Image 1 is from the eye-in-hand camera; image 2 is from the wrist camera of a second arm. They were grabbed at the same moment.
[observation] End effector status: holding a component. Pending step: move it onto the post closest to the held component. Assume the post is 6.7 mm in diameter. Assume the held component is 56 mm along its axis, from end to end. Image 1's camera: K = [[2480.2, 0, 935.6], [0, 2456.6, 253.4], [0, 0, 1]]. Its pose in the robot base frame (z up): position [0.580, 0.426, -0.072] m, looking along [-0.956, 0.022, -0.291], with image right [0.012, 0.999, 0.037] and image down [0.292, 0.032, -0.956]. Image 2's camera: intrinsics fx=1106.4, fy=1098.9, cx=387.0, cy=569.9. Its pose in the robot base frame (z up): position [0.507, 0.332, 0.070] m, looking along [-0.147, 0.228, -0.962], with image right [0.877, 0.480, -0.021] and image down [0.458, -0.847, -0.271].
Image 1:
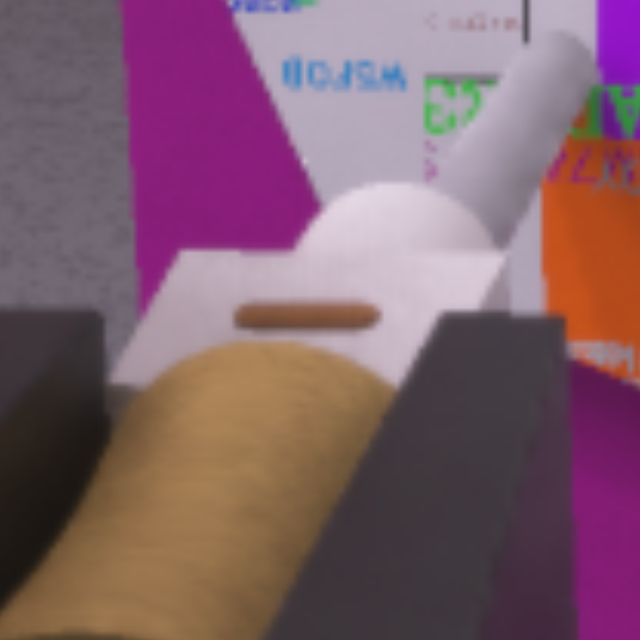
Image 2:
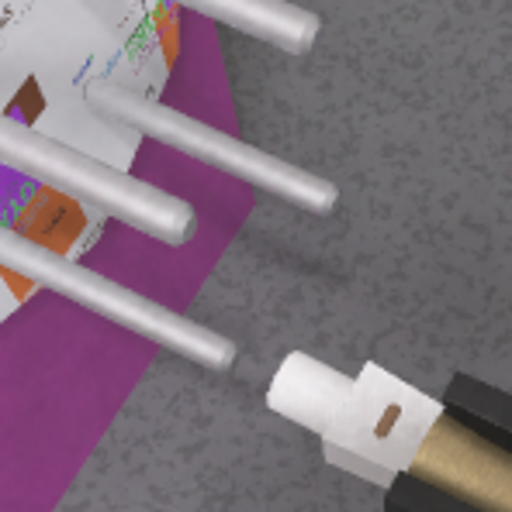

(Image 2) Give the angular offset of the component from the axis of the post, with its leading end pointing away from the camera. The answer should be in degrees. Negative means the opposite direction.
-3
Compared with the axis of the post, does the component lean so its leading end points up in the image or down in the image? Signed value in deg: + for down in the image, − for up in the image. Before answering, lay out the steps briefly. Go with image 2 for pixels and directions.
Leading end at (282, 378)
30 mm back along its center line: (426, 454)
If it were straight, that would be at (427, 450)
The difference has a component of 3.2 px down in the image
At about 5.56 px/mm, that's 3.2 / 5.56 = 0.6 mm
Its tail end leans asin(0.6 / 30) = 1° that way, so its leading end points up in the image
Final answer: -1
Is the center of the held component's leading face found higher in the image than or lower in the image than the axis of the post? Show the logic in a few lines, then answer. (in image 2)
Leading end at (282, 378), post at (235, 361)
Gap along the axis ≈ 10.6 mm
Pushed straight on, it lands at (233, 354)
Its miss has a component of 5.9 px up in the image
Scale that way ≈ 5.39 px/mm
Offset = 5.9 / 5.39 = 1.1 mm
Final answer: higher
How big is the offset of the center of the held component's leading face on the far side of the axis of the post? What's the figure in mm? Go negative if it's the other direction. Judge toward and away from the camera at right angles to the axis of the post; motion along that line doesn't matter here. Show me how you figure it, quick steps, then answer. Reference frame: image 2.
Image 2: leading end at (282, 378), post at (235, 361)
Image 1: leading end at (401, 277), post at (433, 268)
Let g be the gap along the axis, d the offset away from image 2's camera, and s the offset downward in image 2
s ≈ -1.1 mm
In image 2 it looks 9.1 mm out along the axis: 0.94 g + 0.35 d = 9.1
In image 1 it looks -1.3 mm across the axis (right is positive): 0.77 d - 0.64 s = -1.3
Solving: g = 10.6 mm, d = -2.6 mm
Final answer: -2.6
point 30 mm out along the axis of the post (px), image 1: (324, 446)
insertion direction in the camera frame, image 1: [-0.01, -0.29, 0.96]
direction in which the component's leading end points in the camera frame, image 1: [-0.01, -0.35, 0.94]
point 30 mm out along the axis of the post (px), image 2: (375, 431)
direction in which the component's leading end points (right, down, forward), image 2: [-0.88, -0.47, 0.09]
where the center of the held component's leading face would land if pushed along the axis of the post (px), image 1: (435, 225)
